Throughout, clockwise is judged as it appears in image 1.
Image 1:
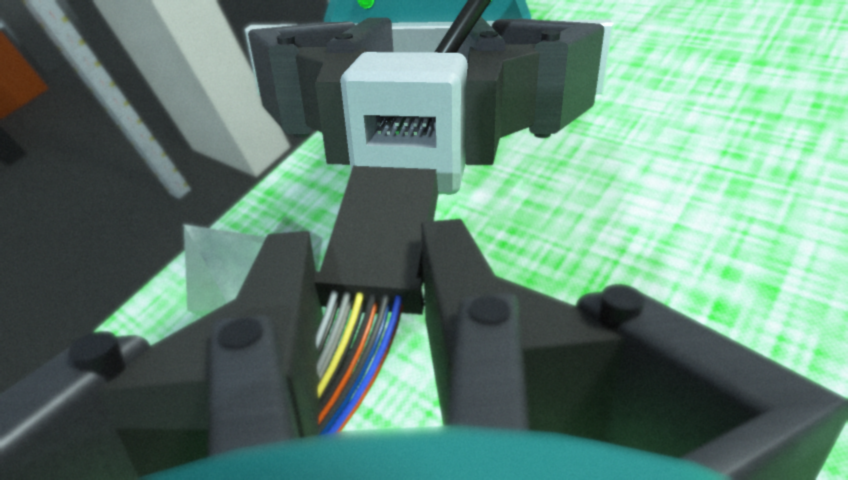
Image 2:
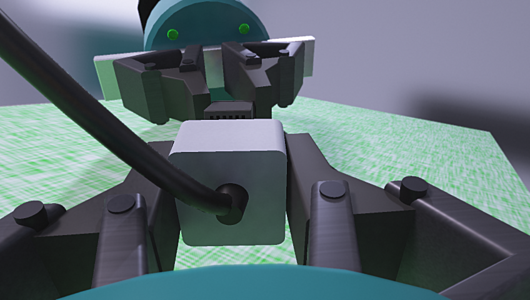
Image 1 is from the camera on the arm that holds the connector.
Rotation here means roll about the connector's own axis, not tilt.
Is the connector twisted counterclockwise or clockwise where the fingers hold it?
Counterclockwise
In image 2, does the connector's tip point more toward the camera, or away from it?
Toward
